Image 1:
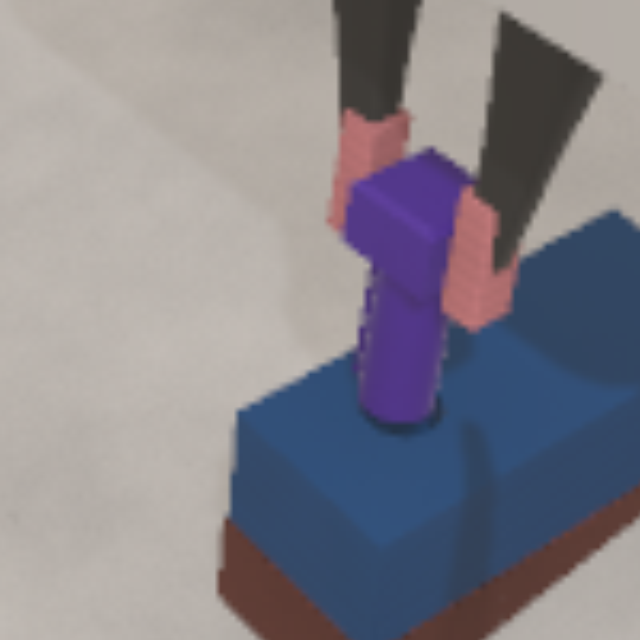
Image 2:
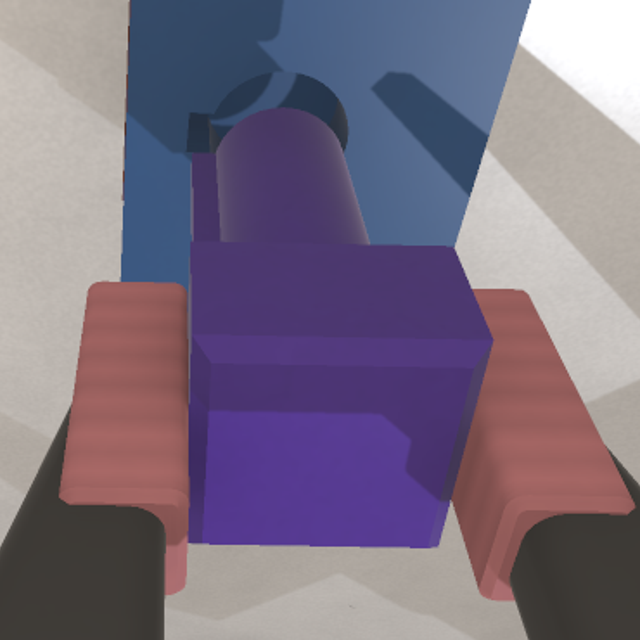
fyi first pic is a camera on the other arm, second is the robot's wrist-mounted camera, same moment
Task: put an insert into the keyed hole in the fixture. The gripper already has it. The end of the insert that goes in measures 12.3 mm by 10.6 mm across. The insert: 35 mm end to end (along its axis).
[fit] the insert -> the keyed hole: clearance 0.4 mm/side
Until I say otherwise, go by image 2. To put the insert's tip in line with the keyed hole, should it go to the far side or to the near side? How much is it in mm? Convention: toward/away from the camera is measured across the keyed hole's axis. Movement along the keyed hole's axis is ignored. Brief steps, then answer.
Image 2: leading end at (278, 170), keyed hole at (278, 138)
Image 1: leading end at (395, 396), keyed hole at (401, 406)
Let g be the gap along the axis, d the offset away from image 2's camera, and s the offset to the right in image 2
s ≈ -0.4 mm
In image 2 it looks 2.5 mm out along the axis: 0.48 g + 0.88 d = 2.5
In image 1 it looks 1.3 mm out along the axis: 0.72 g - 0.61 d - 0.32 s = 1.3
Solving: g = 2.8 mm, d = 1.3 mm
Answer: 1.3 mm to the near side

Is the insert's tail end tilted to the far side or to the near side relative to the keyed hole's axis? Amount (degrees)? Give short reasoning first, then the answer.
Leading end at (278, 170)
30 mm back along its center line: (318, 405)
If it were straight, that would be at (317, 434)
The difference has a component of 28.0 px to the near side
At about 12.27 px/mm, that's 28.0 / 12.27 = 2.3 mm
Its tail end leans asin(2.3 / 30) = 4° that way, so its leading end points to the far side
Answer: 4° to the near side

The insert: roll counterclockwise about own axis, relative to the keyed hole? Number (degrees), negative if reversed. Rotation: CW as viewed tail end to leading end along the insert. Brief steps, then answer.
Across its leading end, its midline runs from (202, 169) to (354, 172)
Matched to the keyed hole, that would run from (202, 165) to (353, 175)
So it's rolled about 3° counterclockwise
Answer: 3
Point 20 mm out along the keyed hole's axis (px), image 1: (415, 295)
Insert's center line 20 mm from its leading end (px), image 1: (416, 278)
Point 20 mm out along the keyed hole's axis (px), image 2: (301, 284)
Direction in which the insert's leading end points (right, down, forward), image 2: [0.01, -0.62, 0.79]
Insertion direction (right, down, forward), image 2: [0.00, -0.68, 0.74]
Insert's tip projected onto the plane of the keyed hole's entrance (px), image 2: (275, 153)
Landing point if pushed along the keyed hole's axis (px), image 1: (393, 411)

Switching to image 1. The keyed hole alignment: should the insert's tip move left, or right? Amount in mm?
1.0 mm right

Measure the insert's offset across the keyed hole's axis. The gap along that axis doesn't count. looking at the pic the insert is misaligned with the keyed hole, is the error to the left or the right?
to the left
